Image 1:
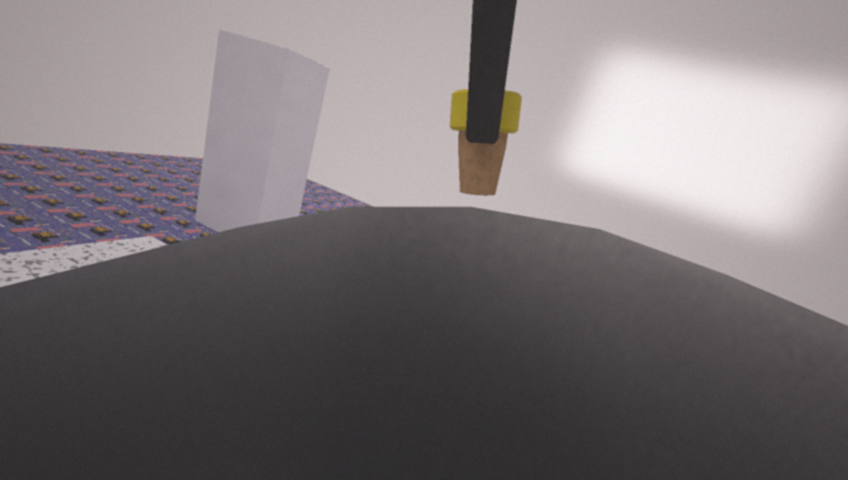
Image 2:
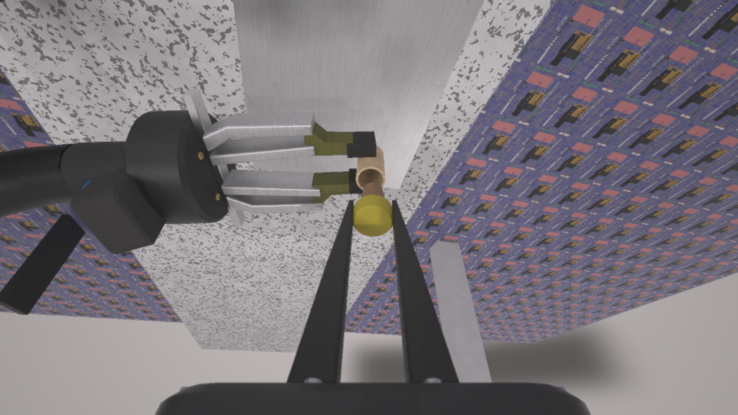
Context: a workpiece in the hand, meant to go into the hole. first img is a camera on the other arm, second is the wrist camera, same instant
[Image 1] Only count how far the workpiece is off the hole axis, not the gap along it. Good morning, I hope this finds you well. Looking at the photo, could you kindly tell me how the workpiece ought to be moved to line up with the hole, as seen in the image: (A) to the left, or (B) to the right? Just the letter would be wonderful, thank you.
A
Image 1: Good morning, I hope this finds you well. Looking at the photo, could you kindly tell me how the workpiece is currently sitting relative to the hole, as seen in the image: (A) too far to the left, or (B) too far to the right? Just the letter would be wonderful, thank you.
B
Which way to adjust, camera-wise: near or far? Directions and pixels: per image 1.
Near.
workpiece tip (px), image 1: x=477, y=193
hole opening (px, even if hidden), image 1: x=468, y=218
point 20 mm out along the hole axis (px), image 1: x=473, y=163
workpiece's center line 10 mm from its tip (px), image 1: x=480, y=165
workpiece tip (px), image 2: x=372, y=190
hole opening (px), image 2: x=370, y=179
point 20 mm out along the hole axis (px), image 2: x=370, y=196
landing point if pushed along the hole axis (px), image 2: x=372, y=182
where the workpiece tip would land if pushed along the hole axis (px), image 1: x=475, y=218
